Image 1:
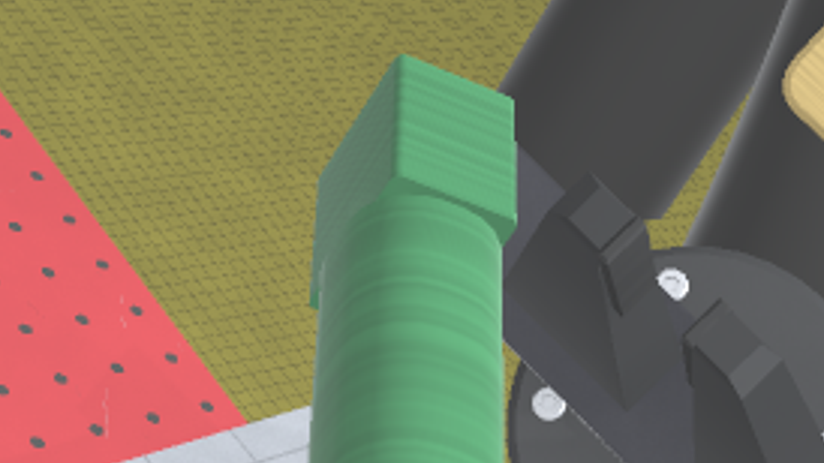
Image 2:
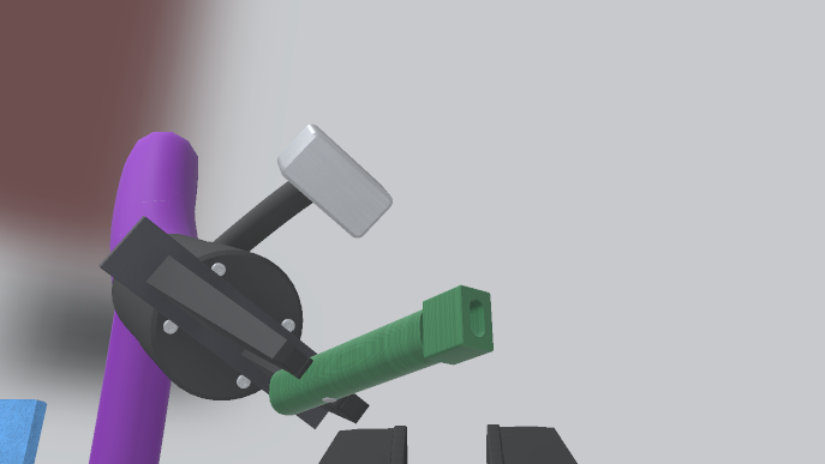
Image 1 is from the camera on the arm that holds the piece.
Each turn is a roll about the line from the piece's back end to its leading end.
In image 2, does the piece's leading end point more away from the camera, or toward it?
toward

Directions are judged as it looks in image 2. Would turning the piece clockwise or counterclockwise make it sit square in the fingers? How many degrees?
clockwise, 26.6°

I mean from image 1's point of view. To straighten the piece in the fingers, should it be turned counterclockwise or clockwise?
counterclockwise

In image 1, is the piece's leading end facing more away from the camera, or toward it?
away

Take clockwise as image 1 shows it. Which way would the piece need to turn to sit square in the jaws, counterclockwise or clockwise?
counterclockwise
